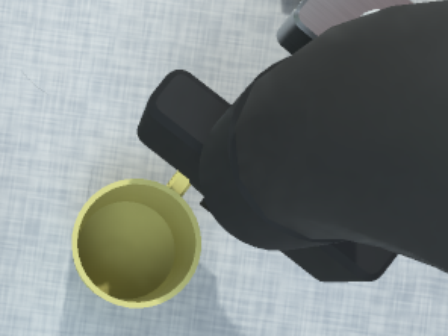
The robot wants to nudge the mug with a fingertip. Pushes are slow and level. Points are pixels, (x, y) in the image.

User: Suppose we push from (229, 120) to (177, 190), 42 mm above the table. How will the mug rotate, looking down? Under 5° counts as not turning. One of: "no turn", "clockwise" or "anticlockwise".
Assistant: no turn
